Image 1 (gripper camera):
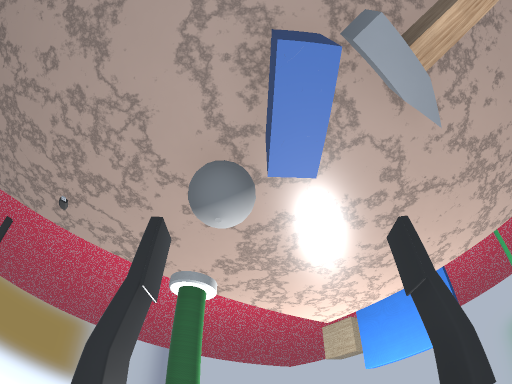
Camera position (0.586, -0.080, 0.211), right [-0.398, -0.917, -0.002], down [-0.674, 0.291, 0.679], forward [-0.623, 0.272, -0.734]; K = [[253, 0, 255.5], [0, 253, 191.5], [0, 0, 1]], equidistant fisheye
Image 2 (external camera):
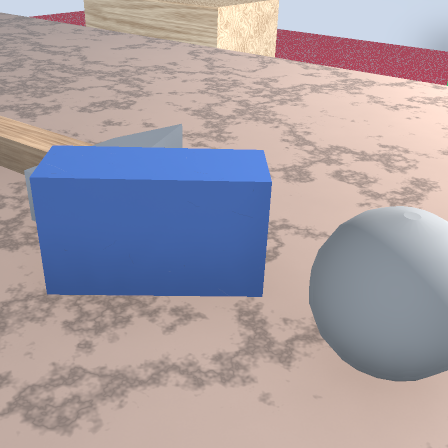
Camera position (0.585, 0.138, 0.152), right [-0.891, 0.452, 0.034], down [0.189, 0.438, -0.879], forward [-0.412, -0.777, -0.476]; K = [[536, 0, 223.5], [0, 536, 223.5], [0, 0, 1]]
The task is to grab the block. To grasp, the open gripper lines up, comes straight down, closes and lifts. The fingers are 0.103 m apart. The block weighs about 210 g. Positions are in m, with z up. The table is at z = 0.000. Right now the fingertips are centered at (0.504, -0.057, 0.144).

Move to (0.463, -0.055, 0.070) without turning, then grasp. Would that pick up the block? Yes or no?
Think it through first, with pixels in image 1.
Open fingertips: (222, 183) and (356, 184)
Their height above the table: 0.070 m
Way in: clear.
Between the pads: nothing. They close 0.009 m short of it.
Answer: No
